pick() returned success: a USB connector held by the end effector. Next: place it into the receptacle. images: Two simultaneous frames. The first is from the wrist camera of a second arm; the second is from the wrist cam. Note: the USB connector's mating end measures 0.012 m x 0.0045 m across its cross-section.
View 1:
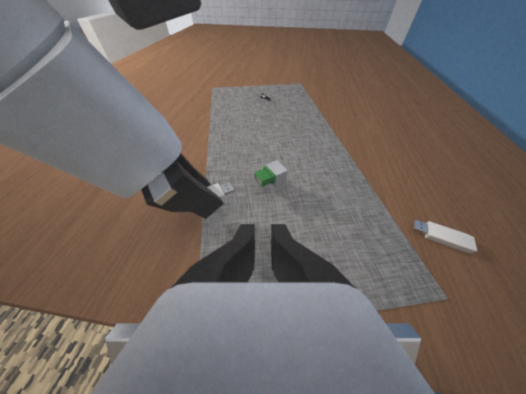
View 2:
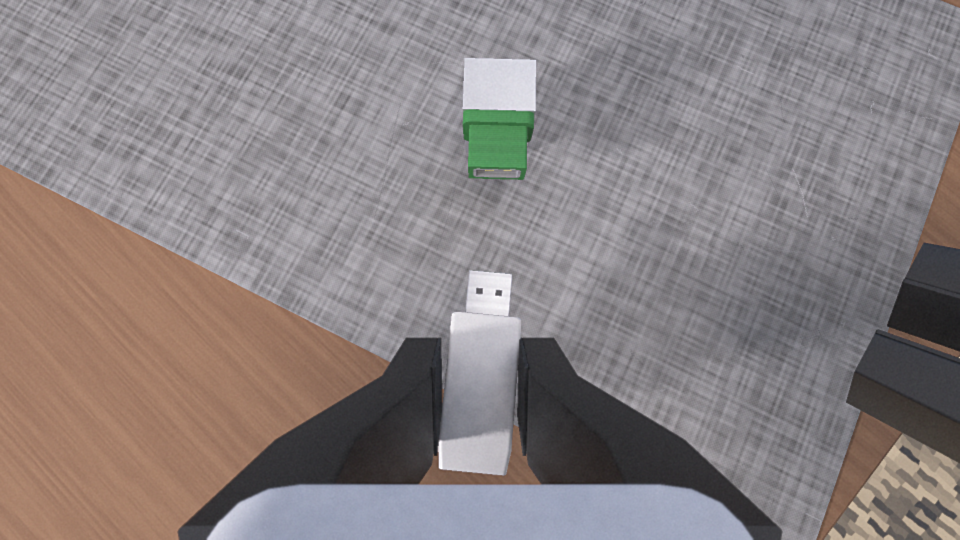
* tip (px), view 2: [490, 272]
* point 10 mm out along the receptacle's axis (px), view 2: [496, 205]
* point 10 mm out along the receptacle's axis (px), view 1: [250, 183]
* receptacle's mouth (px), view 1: [258, 179]
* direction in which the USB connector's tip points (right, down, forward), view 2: [0.09, -0.98, 0.17]
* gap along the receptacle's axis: 31.2 mm

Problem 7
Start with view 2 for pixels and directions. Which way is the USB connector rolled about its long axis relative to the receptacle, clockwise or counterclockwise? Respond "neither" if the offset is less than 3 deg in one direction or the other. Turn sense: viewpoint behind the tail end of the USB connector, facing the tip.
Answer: neither

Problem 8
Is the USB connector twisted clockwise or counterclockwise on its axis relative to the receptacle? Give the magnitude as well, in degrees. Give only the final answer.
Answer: 0 deg
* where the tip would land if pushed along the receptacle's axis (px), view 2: [493, 167]

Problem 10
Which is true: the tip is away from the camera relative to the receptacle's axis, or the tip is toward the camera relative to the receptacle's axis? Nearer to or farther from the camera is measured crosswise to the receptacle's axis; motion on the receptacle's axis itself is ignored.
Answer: toward
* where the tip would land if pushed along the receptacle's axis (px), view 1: [257, 176]
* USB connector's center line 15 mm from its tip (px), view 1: [219, 191]
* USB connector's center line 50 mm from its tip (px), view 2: [473, 460]

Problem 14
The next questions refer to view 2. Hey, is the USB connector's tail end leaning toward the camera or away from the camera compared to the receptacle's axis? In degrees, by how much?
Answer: 0 deg
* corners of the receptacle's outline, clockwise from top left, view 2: [475, 169], [518, 170], [517, 177], [475, 175]
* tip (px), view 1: [232, 186]

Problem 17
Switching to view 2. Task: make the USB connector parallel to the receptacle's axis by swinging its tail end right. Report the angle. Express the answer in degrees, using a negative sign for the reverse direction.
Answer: +4

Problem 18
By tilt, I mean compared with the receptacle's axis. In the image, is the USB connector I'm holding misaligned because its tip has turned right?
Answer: Yes
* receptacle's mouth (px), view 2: [496, 173]

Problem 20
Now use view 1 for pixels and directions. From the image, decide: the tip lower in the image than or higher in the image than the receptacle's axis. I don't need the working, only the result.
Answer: higher

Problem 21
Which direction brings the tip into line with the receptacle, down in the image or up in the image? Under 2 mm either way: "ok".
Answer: down
